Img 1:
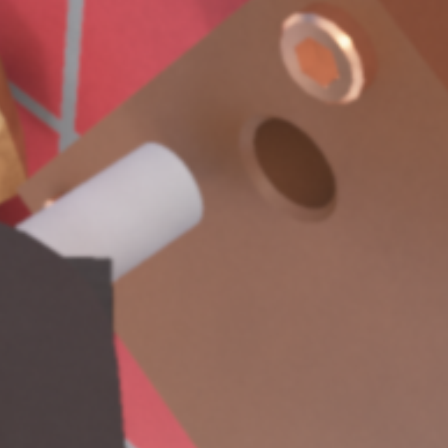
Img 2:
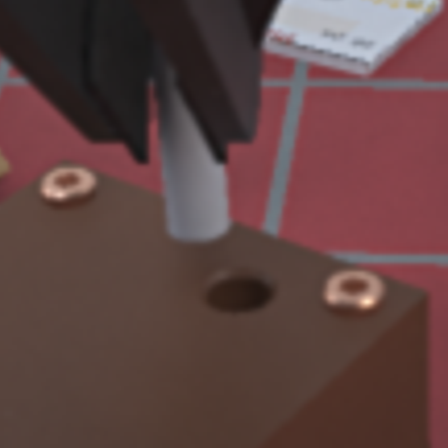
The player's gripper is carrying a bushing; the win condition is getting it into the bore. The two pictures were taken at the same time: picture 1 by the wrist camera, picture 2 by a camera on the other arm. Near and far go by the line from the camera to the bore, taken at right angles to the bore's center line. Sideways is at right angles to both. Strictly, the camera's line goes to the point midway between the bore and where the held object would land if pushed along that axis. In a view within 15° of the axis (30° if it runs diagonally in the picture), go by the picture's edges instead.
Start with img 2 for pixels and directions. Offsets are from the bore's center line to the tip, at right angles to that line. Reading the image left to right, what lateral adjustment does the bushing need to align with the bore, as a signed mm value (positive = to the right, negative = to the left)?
+4 mm
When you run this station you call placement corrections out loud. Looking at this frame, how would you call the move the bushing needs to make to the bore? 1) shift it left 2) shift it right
2
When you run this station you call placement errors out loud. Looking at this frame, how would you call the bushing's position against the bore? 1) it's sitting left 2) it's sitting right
1
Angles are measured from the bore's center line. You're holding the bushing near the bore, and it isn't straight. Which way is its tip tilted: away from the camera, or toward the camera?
toward
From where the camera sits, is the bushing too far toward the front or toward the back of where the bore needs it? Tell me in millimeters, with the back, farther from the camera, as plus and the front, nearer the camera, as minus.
+8 mm
